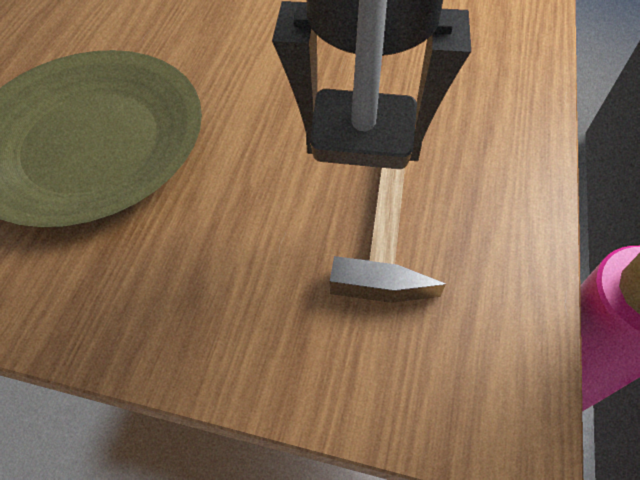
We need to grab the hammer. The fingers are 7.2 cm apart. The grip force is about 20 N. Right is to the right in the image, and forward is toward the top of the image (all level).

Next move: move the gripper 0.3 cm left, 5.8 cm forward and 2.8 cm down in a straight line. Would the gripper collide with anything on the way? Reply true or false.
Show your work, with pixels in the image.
Path of the gripper's tip: [362, 149] to [355, 123]
Height above the table: 8.1 cm to 5.3 cm
Nothing is in the way.
Answer: false
